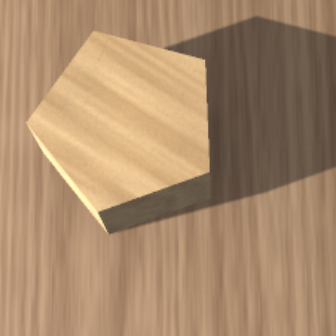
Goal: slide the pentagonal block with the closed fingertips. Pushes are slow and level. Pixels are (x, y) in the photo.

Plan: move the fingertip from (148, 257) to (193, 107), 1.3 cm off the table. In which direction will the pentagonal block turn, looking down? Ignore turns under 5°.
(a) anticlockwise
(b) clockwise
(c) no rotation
a

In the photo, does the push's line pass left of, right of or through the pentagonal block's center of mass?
Right of it

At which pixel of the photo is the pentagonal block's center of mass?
(130, 134)

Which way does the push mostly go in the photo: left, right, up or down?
up
